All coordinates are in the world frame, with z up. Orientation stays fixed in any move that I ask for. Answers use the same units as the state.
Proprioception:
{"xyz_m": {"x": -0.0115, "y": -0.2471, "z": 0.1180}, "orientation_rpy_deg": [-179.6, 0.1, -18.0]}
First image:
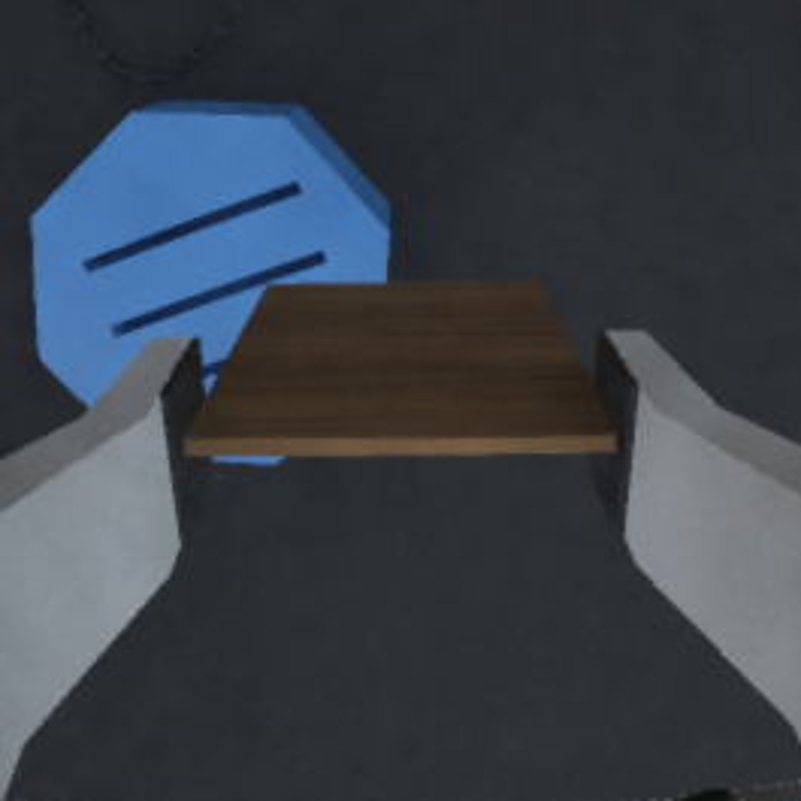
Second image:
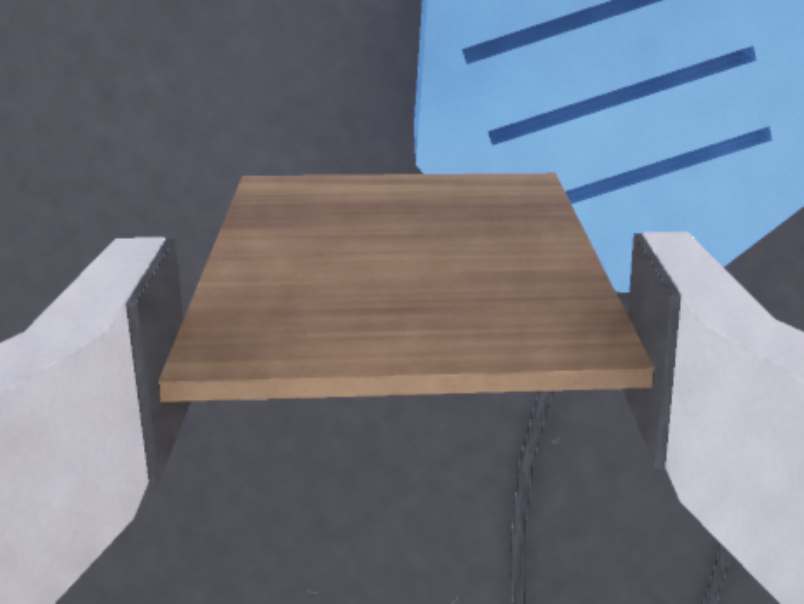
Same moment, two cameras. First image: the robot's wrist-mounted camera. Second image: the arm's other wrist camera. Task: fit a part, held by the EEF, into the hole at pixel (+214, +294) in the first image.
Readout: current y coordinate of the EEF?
-0.2471 m
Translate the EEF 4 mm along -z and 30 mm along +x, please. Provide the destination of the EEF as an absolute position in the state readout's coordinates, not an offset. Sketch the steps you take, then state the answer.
Now at {"x": -0.0115, "y": -0.2471, "z": 0.1180}
Move by {"x": 0.0300, "y": 0.0000, "z": -0.0040}
x: -0.0115 + 0.0300 = 0.0185
y: -0.2471 + 0.0000 = -0.2471
z: 0.1180 - 0.0040 = 0.1140
Final answer: {"x": 0.0185, "y": -0.2471, "z": 0.1140}
